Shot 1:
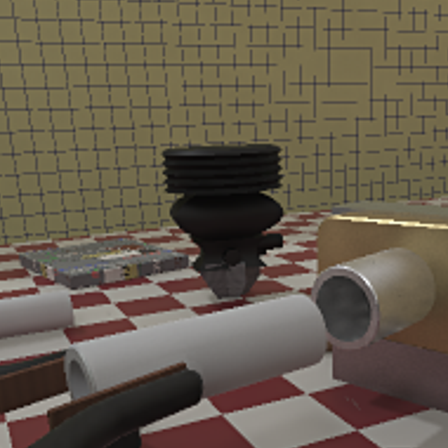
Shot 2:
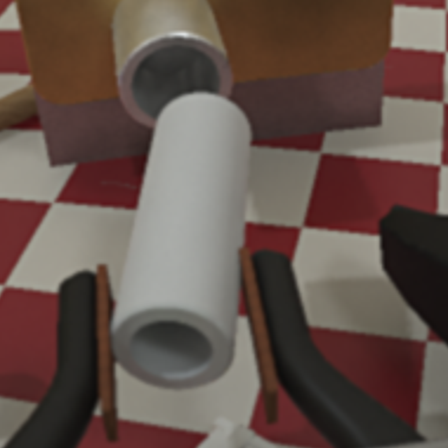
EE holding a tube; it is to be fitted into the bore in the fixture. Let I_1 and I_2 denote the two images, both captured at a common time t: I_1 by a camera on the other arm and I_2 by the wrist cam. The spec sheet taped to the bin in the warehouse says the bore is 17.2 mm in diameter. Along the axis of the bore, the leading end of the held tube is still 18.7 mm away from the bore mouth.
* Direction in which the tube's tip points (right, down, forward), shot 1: [0.80, -0.21, 0.56]
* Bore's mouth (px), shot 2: [176, 84]
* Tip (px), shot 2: [203, 134]
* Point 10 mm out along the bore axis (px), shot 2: [181, 111]
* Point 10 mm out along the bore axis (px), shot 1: [317, 318]
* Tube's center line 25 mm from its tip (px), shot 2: [190, 222]
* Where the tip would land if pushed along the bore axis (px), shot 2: [190, 82]
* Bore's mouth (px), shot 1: [342, 309]
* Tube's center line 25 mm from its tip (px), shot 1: [208, 355]
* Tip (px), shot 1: [303, 330]
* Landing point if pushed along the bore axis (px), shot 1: [352, 310]
